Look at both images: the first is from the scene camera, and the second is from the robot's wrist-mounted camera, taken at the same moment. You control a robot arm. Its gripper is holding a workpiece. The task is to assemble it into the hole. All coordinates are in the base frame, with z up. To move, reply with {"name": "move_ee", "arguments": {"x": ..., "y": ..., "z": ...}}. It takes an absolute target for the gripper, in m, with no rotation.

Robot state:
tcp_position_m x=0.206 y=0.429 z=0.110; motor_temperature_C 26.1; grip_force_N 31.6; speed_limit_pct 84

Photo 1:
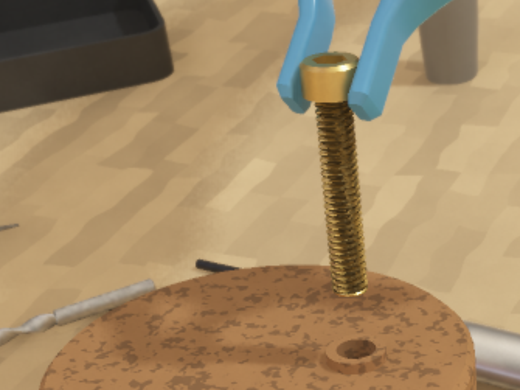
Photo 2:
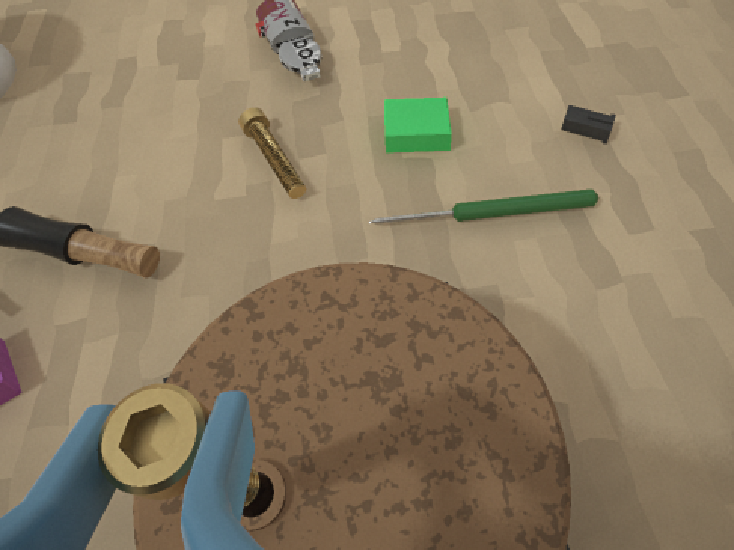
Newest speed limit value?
84%

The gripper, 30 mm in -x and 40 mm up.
{"name": "move_ee", "arguments": {"x": 0.176, "y": 0.429, "z": 0.150}}
